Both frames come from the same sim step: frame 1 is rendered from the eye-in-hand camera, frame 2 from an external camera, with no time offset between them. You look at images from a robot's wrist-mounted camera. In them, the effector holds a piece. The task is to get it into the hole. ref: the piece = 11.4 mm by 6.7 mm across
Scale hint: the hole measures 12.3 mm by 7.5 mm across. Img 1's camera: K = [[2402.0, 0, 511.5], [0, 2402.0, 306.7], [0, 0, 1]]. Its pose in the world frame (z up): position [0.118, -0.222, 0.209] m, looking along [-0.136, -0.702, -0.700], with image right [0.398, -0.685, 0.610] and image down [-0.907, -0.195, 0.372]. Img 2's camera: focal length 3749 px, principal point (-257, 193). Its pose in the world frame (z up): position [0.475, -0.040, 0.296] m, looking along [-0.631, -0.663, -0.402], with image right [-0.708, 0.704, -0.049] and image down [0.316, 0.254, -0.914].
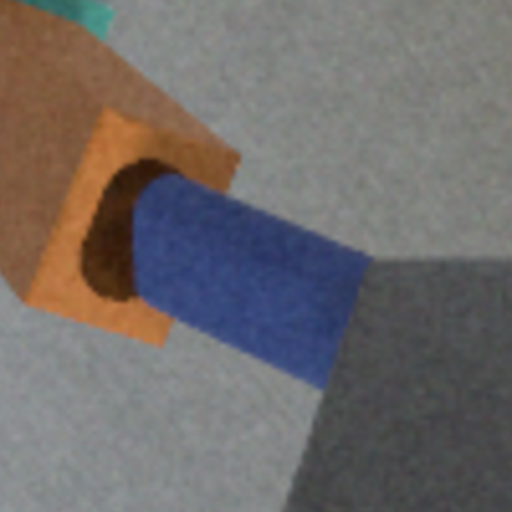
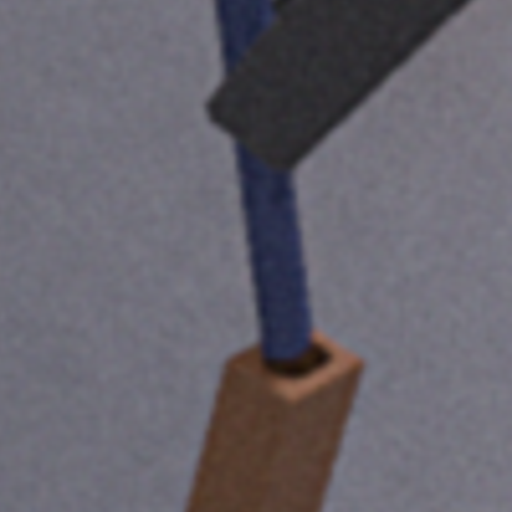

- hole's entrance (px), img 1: (135, 230)
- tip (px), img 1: (167, 242)
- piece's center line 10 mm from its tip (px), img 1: (245, 278)
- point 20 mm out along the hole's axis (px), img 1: (208, 306)
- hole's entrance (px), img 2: (296, 358)
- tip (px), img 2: (287, 339)
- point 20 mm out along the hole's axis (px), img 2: (327, 246)
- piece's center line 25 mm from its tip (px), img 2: (266, 183)
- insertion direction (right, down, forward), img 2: [-0.14, 0.81, 0.56]
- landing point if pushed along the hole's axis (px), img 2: (284, 352)
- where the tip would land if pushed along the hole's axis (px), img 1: (159, 234)
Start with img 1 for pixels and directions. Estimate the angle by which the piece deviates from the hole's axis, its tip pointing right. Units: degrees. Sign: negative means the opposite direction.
-21
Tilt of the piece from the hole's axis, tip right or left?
left
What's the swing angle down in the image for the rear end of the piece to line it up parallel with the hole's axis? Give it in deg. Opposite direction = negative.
-3
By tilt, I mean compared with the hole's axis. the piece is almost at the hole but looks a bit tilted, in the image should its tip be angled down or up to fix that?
its tip should be angled down.
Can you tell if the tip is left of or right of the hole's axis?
right
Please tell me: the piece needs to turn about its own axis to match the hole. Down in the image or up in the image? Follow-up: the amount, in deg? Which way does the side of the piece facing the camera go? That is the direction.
up, 27 degrees
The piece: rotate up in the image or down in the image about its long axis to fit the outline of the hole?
up
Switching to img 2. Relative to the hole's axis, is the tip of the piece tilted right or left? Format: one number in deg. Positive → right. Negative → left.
+20
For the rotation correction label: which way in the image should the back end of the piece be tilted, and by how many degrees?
Right, 20°
